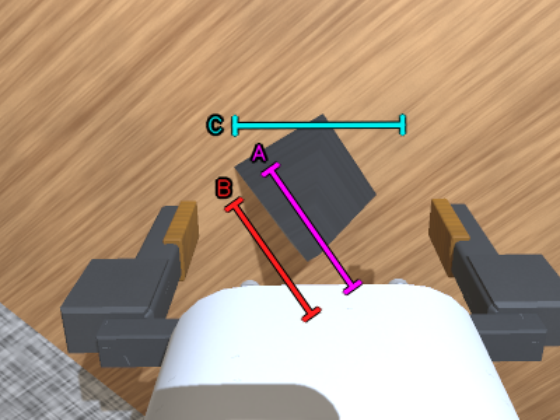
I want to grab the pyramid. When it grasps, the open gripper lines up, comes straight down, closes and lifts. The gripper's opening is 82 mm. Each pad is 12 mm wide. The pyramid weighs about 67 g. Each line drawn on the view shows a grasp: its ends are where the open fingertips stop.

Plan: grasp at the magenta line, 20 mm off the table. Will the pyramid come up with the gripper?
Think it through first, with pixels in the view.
Open fingertips: (270, 169) and (352, 287)
Way in: clear.
The fingers overlap it by 42 mm from their tips.
Width at the pads: 39 mm
Once gripped, the pads press on it about 20° from head-on.
Weight: about 67 g
Center of mass: (306, 197), 6 mm horizontally from the middle of where it's gripped
The pads can hold that.
Answer: Yes.
